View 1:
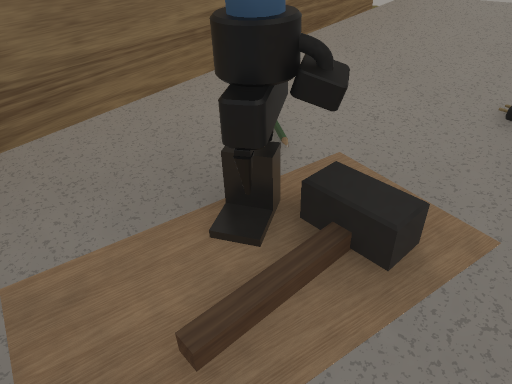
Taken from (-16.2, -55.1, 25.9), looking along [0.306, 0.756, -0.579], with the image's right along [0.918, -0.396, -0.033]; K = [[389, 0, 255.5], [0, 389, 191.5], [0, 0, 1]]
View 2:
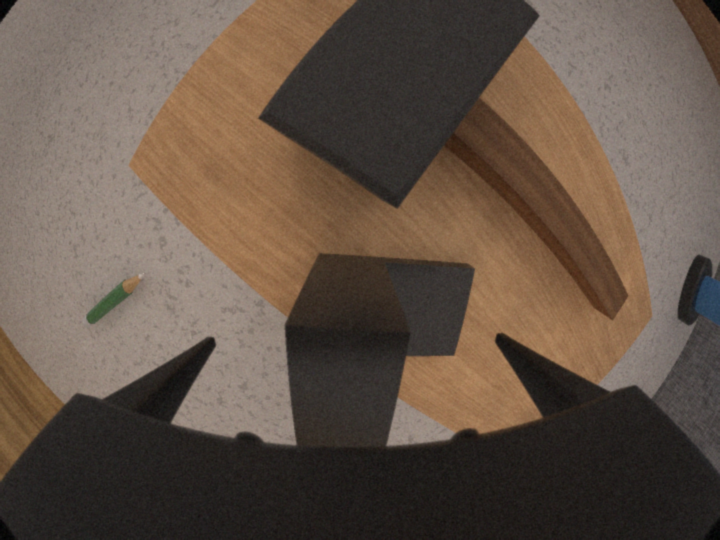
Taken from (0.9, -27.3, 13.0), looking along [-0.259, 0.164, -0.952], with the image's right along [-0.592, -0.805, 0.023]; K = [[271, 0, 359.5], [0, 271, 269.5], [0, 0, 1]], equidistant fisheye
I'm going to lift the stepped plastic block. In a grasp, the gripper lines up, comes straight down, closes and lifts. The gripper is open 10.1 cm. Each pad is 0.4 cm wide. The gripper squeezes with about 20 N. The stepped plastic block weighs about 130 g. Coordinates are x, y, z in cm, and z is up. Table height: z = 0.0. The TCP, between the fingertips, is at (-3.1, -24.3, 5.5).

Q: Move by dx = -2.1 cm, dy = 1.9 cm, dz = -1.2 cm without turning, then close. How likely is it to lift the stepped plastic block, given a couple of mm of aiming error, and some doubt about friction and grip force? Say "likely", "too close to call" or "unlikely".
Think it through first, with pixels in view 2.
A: Open fingertips: (236, 378) and (463, 376)
Their height above the table: 4.2 cm
Way in: clear.
The fingers overlap it by 3.0 cm from their tips.
Width at the pads: 3.1 cm
Once gripped, the pads press on it head-on.
Weight: about 130 g
Center of mass: (360, 334), 1.9 cm horizontally from the middle of where it's gripped
The pads can hold that.
Answer: likely

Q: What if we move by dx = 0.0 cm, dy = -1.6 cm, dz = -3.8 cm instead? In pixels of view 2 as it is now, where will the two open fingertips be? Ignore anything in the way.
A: (271, 281) and (486, 278)

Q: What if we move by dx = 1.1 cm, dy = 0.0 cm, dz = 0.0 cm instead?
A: (194, 318) and (484, 316)

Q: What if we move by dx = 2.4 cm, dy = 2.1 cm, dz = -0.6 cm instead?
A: (157, 312) and (412, 317)
